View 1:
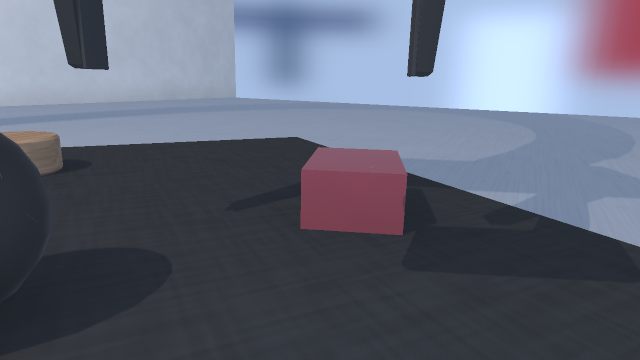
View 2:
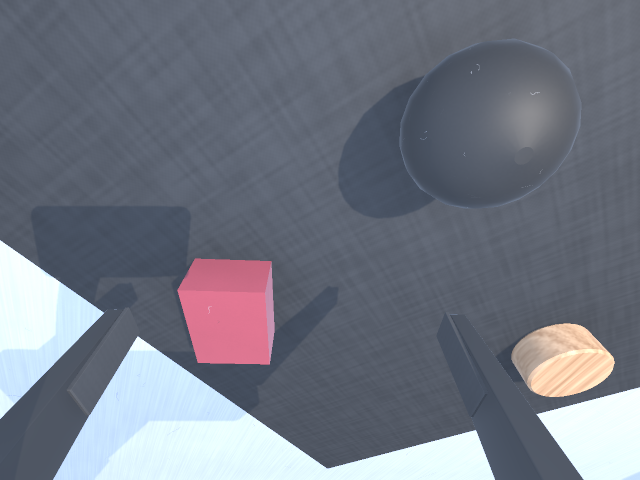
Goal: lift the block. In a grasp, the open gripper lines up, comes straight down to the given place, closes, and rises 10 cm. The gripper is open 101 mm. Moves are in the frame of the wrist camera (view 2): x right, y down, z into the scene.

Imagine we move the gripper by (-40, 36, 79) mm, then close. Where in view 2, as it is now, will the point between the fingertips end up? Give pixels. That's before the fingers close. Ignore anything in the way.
(236, 345)

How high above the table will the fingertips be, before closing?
13 mm

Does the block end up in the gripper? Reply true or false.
true
